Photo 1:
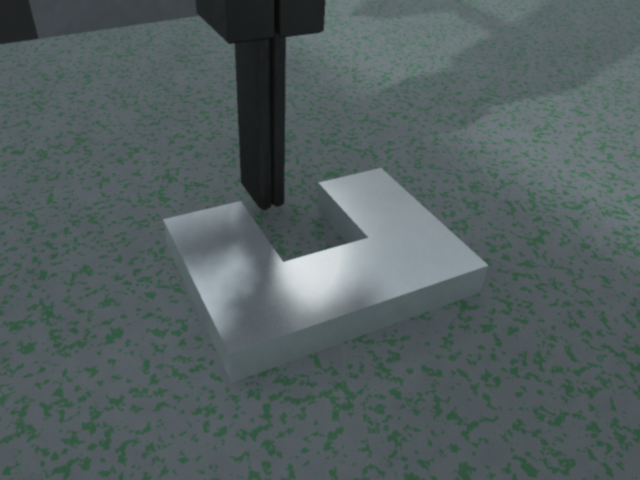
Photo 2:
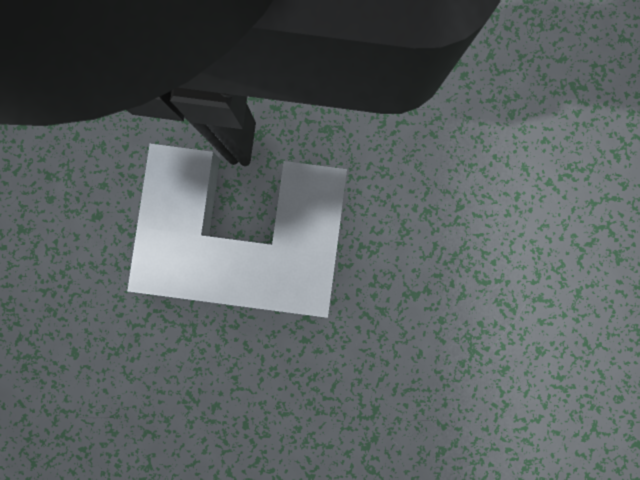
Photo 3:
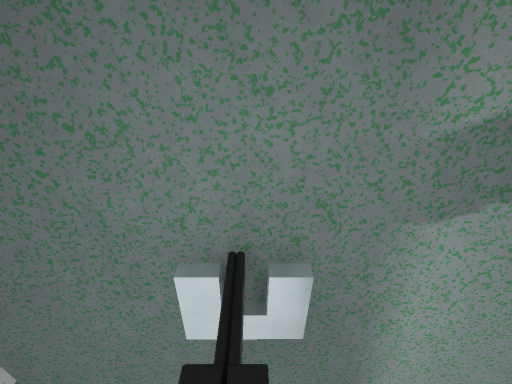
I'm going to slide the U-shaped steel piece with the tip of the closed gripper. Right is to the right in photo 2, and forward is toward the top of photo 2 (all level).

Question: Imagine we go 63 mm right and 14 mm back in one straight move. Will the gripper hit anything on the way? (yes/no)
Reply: yes
